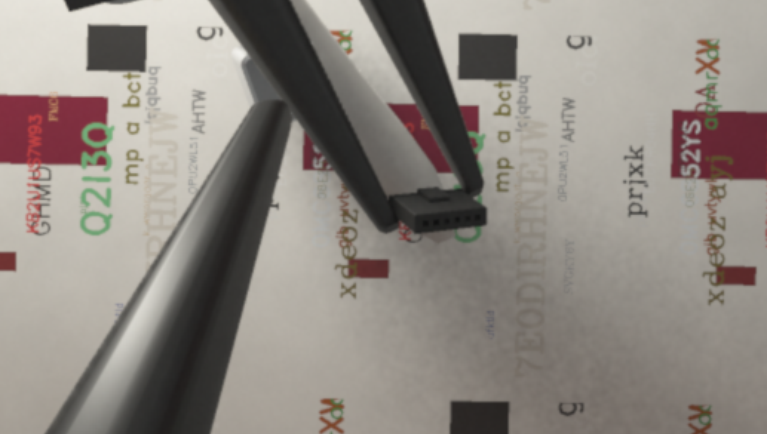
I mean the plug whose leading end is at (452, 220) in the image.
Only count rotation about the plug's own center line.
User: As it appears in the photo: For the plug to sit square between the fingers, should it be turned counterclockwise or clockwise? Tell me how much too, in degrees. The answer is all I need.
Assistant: 16.9 deg counterclockwise

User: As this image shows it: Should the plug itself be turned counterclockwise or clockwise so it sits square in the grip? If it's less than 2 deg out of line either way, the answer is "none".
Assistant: Counterclockwise

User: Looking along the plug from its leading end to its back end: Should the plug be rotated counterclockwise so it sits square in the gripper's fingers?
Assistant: Yes
